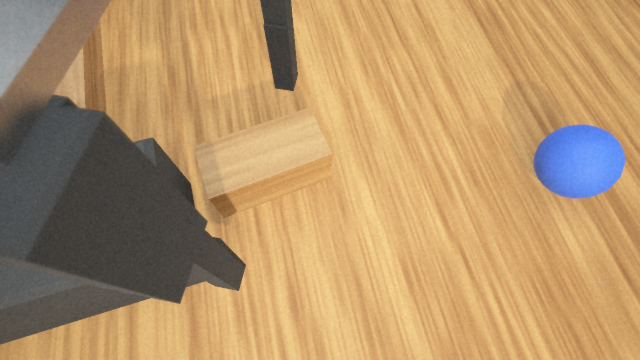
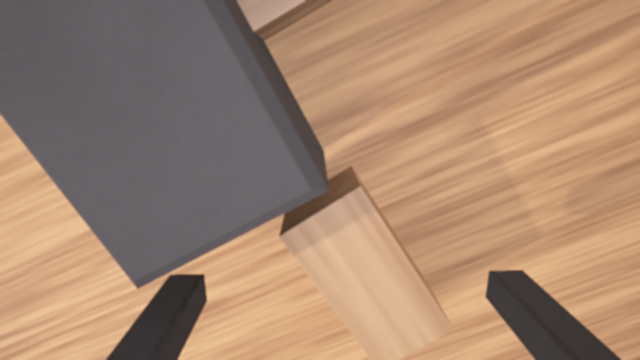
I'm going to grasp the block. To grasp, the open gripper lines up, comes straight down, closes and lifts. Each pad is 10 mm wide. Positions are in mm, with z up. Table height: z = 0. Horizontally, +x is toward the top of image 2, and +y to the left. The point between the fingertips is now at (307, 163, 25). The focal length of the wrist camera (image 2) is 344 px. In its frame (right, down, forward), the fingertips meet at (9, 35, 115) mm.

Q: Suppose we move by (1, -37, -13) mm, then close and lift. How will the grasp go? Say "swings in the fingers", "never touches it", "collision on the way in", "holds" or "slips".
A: collision on the way in
